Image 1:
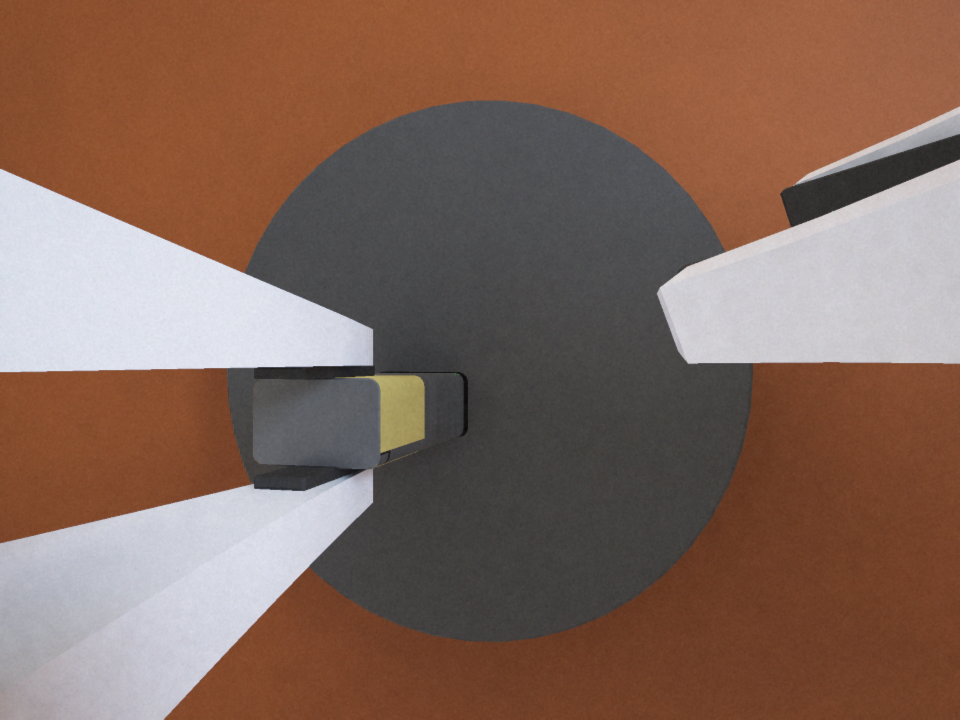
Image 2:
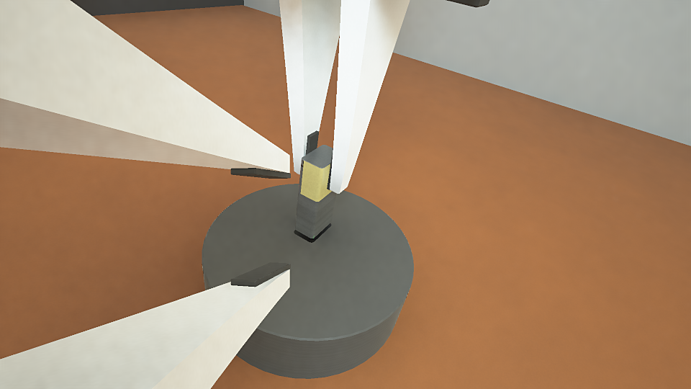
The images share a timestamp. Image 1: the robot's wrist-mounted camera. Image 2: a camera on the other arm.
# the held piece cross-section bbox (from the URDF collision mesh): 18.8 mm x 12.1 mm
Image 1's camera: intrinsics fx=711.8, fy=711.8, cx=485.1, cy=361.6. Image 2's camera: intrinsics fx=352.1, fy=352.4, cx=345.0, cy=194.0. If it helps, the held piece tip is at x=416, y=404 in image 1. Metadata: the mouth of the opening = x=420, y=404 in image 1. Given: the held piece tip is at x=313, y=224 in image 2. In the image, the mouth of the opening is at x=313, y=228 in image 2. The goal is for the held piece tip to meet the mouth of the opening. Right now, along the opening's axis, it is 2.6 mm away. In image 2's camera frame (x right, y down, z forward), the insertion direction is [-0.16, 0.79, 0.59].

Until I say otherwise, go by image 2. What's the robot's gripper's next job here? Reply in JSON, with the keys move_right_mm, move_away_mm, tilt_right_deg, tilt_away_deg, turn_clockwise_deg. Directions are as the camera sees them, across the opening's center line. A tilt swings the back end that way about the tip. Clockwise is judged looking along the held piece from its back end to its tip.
{"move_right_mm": 0.0, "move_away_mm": 0.2, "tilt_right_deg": 0, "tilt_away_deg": 0, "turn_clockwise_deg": 0}
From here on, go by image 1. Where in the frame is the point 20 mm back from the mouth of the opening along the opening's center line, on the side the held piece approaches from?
x=382, y=411
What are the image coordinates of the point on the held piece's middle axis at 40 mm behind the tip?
x=322, y=421
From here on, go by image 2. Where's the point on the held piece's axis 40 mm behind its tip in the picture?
x=322, y=160
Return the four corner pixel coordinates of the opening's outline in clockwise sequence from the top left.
x=292, y=232, x=313, y=214, x=332, y=224, x=312, y=243
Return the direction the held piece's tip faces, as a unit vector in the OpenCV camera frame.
[-0.16, 0.79, 0.59]
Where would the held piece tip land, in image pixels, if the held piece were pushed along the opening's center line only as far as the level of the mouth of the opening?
x=313, y=228
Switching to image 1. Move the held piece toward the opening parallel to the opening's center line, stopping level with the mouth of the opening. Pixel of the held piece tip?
x=420, y=403
